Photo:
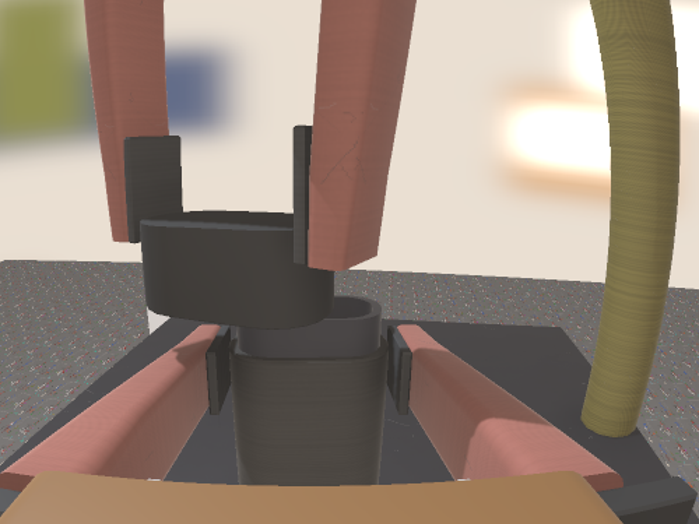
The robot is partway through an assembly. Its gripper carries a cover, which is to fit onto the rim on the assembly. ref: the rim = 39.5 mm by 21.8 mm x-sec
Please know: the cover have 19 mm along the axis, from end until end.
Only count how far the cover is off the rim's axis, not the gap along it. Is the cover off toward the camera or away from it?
toward

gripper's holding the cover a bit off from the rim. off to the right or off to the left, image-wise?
to the left

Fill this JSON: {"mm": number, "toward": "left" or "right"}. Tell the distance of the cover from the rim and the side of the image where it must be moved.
{"mm": 17.8, "toward": "right"}
